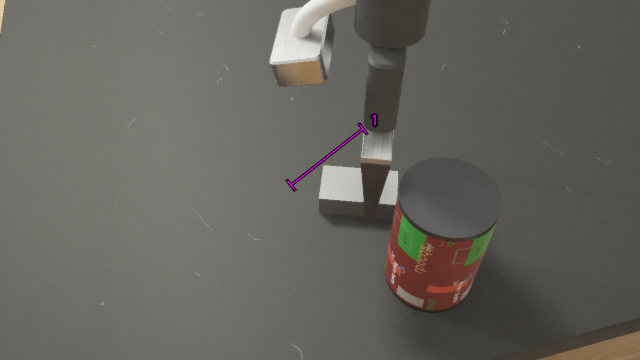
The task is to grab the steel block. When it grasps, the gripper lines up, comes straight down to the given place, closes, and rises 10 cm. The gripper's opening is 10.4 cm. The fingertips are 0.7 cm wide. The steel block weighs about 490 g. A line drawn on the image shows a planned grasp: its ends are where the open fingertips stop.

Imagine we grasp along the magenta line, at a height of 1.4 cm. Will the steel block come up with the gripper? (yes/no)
no
